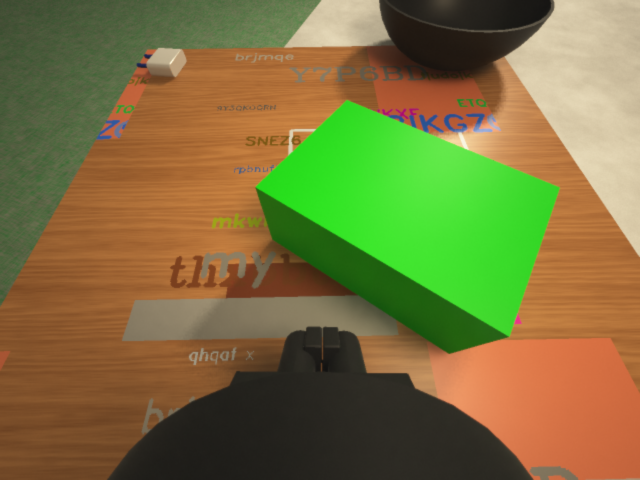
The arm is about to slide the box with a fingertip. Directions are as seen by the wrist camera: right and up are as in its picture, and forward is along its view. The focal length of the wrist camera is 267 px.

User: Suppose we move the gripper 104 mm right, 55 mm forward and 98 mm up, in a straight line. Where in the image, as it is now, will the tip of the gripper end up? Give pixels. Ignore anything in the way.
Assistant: (488, 154)

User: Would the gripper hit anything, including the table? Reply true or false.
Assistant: true

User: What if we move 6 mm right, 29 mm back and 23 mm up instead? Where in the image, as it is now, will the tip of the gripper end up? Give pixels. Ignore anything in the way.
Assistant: (343, 311)

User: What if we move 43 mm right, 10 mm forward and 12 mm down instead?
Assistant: (416, 365)
